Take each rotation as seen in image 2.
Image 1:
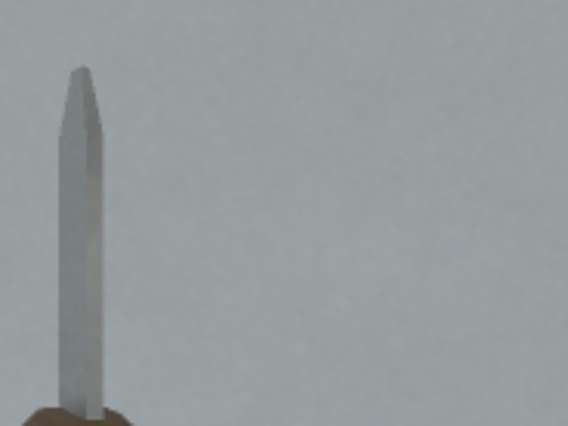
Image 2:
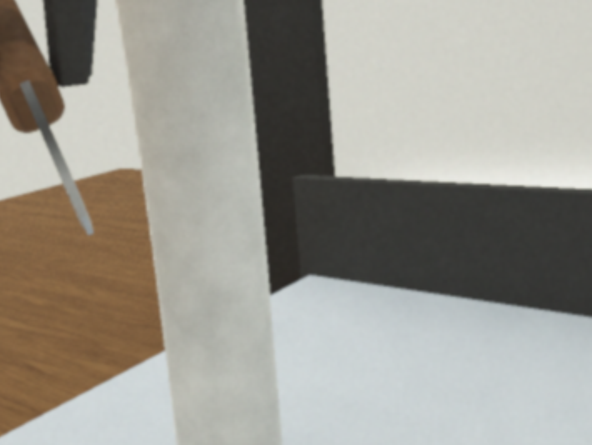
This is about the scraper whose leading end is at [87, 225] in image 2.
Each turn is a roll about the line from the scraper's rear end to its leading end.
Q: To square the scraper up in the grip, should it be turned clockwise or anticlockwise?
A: clockwise
